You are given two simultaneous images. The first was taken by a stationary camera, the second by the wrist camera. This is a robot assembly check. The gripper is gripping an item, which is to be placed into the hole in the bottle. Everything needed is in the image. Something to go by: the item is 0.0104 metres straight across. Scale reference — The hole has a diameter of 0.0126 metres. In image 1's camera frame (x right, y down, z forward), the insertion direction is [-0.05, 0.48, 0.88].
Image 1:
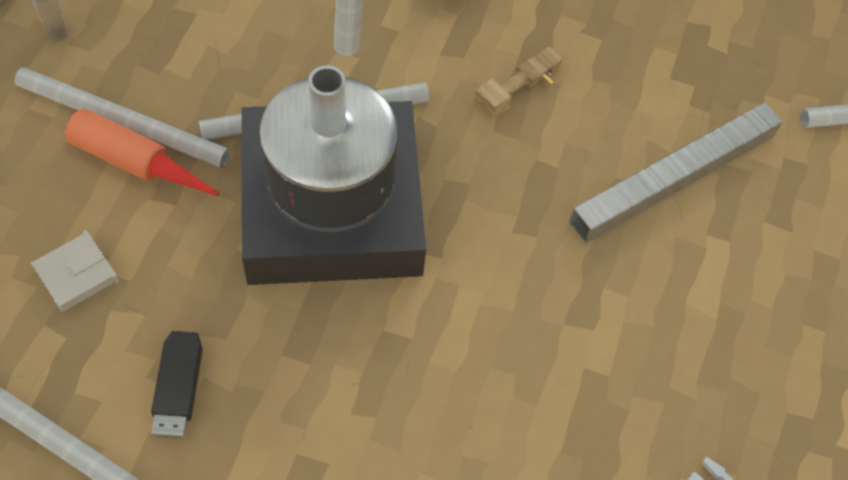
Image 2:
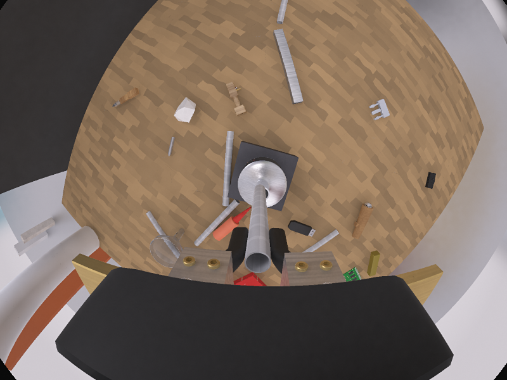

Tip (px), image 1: (346, 45)
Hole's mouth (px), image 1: (326, 80)
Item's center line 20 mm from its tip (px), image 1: (348, 12)
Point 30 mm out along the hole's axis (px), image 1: (325, 34)
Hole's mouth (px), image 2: (262, 193)
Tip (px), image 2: (259, 189)
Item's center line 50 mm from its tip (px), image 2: (259, 206)
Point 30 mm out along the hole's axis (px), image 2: (262, 204)
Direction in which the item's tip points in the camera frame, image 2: [0.03, -0.21, 0.98]
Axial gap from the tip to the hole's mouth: 16 mm
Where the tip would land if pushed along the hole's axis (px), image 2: (259, 185)
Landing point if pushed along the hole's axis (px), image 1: (346, 69)

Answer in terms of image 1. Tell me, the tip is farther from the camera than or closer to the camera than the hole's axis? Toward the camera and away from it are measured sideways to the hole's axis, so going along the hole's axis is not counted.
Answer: Farther

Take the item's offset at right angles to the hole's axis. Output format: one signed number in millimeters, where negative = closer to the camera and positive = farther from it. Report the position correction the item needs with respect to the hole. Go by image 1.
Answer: -5

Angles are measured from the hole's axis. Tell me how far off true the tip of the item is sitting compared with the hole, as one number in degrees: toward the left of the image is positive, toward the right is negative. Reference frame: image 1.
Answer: 3°

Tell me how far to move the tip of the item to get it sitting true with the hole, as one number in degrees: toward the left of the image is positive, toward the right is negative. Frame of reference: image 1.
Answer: -3°

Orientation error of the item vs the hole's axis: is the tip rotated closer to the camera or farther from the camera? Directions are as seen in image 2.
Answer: Farther
